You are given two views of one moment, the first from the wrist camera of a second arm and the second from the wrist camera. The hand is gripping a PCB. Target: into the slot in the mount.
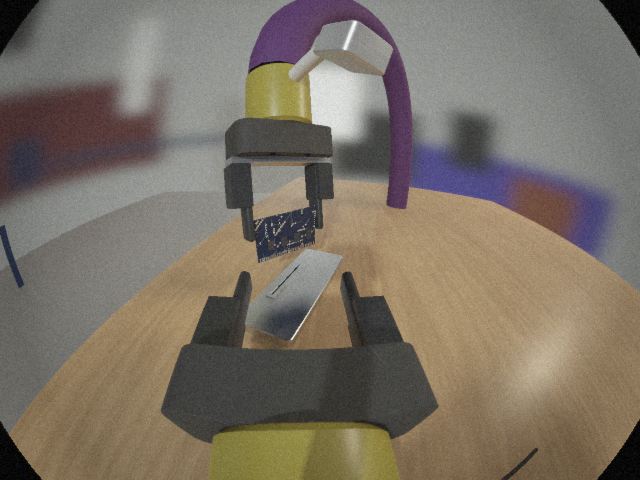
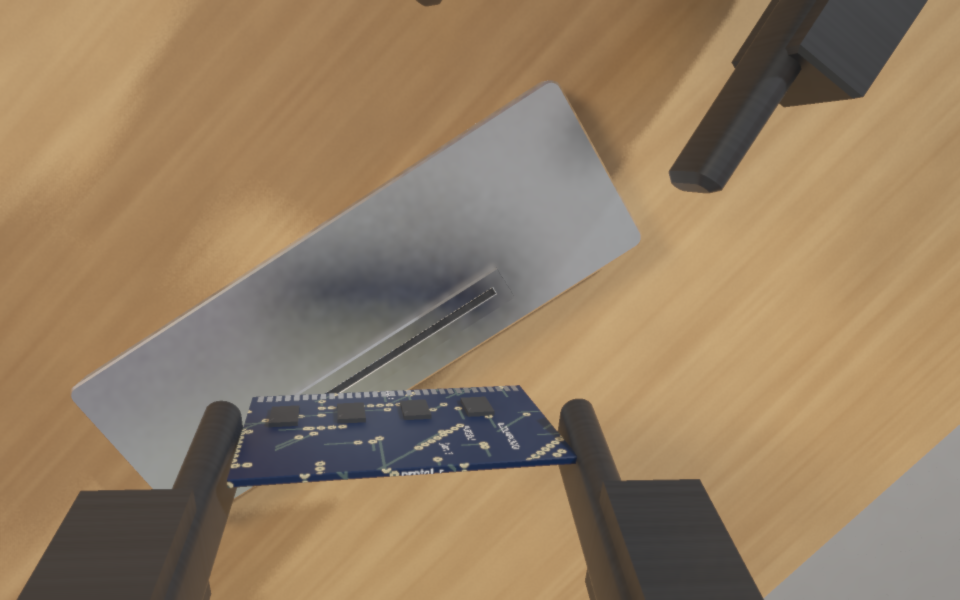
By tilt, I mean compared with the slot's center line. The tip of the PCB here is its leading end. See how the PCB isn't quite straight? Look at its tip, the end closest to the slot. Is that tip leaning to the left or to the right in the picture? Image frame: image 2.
Left
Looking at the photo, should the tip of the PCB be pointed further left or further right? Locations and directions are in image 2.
It should be pointed further right.
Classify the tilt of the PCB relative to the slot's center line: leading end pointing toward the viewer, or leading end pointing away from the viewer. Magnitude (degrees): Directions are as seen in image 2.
Away, 4 deg
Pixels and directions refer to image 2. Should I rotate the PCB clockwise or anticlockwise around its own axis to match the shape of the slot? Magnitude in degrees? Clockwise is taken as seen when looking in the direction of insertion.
Anticlockwise, 34 deg
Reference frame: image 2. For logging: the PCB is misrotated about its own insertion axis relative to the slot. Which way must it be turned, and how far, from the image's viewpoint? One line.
counterclockwise 34 degrees
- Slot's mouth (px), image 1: (287, 277)
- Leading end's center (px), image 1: (288, 252)
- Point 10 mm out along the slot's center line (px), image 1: (286, 269)
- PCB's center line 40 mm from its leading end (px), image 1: (286, 215)
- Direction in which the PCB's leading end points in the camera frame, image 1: [-0.02, 0.88, 0.47]
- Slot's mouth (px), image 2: (397, 352)
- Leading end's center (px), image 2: (391, 393)
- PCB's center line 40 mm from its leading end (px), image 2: (409, 465)
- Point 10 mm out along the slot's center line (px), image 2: (397, 364)
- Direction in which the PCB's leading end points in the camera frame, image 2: [-0.20, -0.20, 0.96]
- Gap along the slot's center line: 29 mm
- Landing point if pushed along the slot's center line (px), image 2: (391, 353)
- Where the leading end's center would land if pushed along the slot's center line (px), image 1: (288, 277)
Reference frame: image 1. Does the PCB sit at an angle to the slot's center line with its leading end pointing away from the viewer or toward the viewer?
Away
